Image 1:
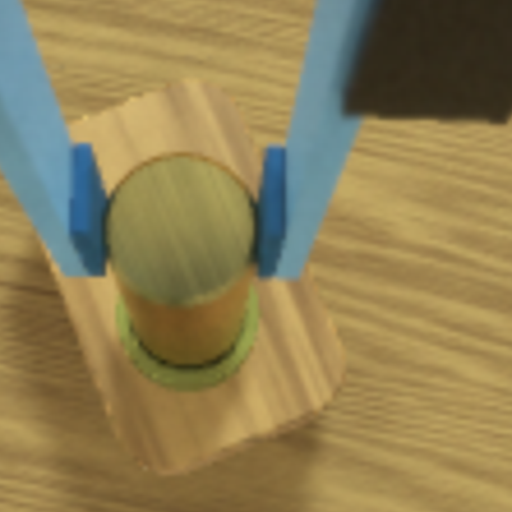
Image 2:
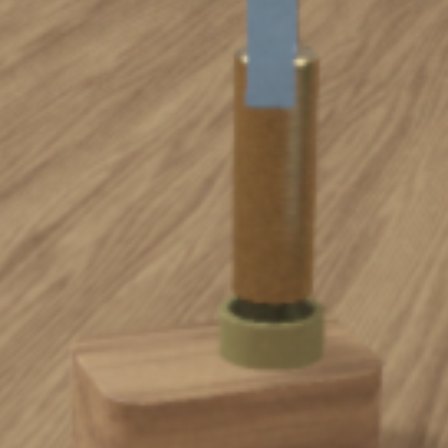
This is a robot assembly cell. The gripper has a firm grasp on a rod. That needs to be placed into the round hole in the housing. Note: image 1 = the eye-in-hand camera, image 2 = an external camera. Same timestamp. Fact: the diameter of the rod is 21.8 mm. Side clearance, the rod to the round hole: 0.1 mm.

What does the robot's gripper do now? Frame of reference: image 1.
It's lined up and straight, so slide it straight in.
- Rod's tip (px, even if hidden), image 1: (187, 309)
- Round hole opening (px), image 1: (187, 313)
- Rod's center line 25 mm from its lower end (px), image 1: (185, 284)
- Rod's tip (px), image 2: (272, 293)
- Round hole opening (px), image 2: (271, 307)
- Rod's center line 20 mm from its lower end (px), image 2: (273, 221)
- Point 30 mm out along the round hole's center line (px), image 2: (274, 200)
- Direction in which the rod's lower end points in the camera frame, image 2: [-0.04, 0.93, 0.37]
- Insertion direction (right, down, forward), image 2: [-0.04, 0.93, 0.37]
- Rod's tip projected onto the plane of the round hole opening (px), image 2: (271, 307)
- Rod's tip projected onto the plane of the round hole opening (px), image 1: (188, 313)
